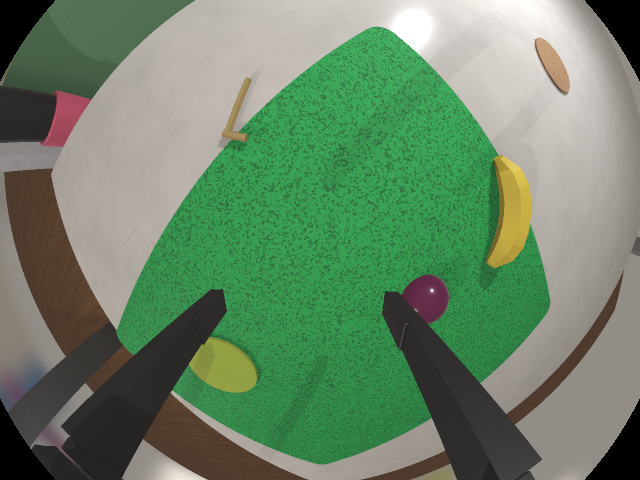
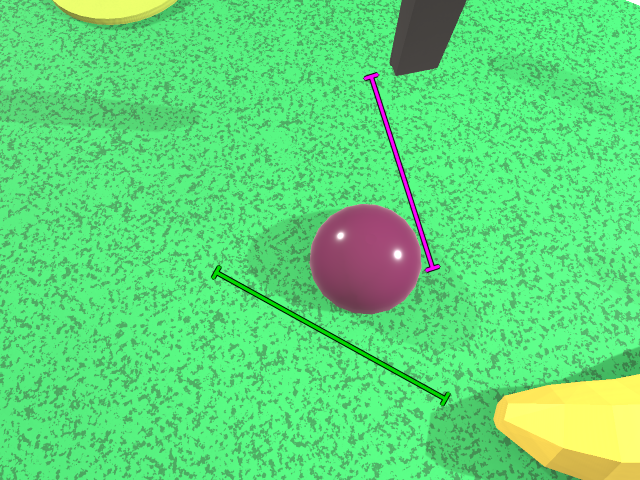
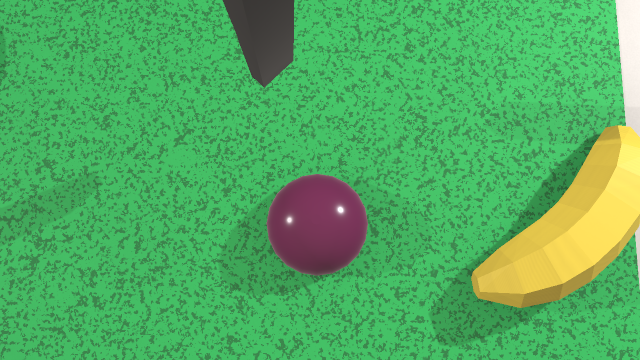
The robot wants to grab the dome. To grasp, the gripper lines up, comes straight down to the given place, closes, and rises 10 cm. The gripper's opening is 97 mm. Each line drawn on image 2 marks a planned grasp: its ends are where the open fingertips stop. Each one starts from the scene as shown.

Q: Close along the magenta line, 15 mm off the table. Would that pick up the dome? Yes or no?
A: No

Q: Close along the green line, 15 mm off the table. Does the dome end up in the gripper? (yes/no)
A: no
